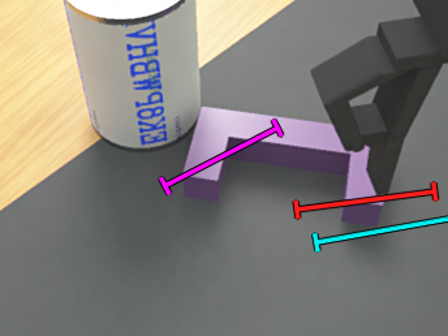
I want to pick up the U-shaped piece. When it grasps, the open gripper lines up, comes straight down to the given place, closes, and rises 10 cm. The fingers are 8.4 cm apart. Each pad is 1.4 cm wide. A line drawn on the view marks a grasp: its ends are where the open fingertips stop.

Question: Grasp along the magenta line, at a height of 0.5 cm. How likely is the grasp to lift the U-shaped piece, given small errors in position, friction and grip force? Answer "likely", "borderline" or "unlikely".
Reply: unlikely
